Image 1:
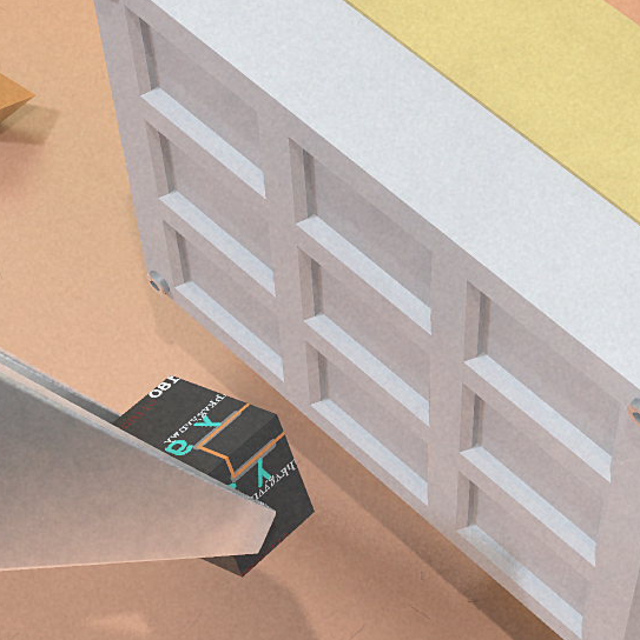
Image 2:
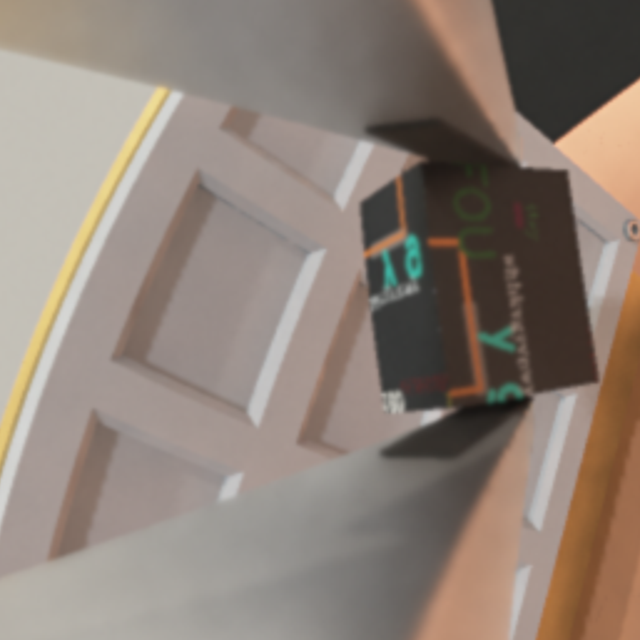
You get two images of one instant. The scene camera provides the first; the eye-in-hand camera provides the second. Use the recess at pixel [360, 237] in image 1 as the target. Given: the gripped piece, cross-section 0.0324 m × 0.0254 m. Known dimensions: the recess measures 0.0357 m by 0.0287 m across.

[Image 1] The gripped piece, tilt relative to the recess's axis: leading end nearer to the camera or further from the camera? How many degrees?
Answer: Further, 9.3°

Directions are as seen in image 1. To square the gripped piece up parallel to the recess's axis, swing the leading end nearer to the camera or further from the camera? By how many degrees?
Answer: Nearer, 9.3°

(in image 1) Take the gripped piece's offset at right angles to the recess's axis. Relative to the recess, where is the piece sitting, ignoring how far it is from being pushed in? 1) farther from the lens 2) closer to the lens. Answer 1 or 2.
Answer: 1

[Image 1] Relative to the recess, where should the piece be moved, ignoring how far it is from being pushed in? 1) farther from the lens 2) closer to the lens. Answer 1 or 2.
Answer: 2

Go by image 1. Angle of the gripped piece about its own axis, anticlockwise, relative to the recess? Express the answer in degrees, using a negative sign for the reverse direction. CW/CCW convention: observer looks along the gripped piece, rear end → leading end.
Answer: 28.7

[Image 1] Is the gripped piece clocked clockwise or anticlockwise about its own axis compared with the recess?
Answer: Anticlockwise

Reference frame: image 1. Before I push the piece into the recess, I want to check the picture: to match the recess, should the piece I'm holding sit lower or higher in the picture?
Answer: higher

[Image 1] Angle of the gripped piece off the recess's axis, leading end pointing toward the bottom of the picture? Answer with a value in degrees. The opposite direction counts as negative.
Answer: 1.4
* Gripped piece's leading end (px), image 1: (242, 442)
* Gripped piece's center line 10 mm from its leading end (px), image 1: (207, 472)
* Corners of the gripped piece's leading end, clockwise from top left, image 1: (171, 374), (277, 414), (314, 511), (210, 468)
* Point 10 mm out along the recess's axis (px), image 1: (326, 267)
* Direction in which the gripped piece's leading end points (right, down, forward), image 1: [0.66, -0.55, 0.52]
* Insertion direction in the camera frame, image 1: [0.69, -0.62, 0.37]
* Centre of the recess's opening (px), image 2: (223, 299)
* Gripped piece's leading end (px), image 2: (440, 301)
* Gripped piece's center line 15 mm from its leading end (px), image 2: (490, 285)
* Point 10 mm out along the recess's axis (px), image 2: (241, 297)
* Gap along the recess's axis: 42.7 mm
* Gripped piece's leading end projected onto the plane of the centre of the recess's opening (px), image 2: (321, 311)
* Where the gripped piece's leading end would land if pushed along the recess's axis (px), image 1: (388, 310)
